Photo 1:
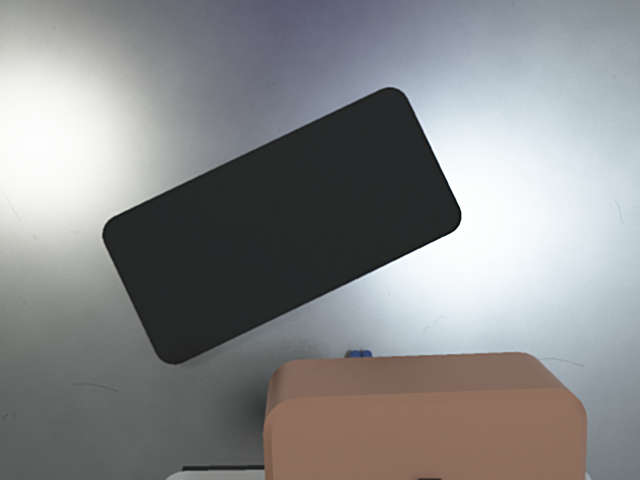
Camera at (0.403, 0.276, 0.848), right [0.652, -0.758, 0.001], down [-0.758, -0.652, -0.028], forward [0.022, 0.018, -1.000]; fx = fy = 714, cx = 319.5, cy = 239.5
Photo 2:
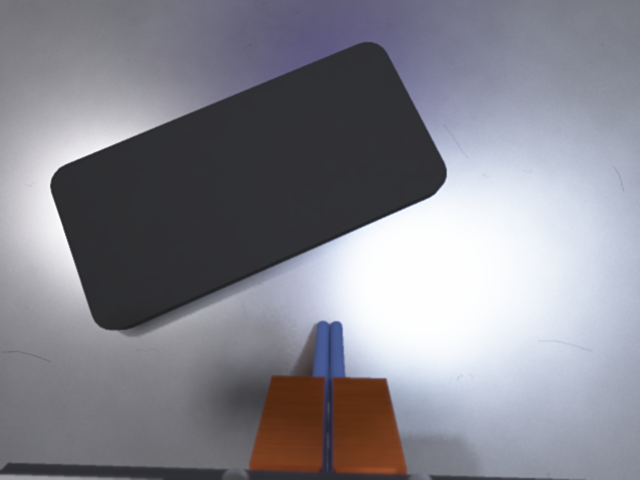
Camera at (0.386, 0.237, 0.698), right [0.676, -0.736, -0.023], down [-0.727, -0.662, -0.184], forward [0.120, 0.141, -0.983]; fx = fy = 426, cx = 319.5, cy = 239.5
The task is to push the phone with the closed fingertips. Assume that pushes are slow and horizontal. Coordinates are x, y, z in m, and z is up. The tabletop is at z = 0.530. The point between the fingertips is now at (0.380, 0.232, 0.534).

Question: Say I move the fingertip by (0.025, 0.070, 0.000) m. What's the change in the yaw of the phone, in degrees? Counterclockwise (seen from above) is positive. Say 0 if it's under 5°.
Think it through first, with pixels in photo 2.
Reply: The push goes from (329, 340) to (243, 174).
In photo 2, it goes mostly up.
The center of mass is at (249, 181).
The push's line passes through the center of mass.
Pushing up, through the center of mass, slides it with almost no turn.
Answer: 0
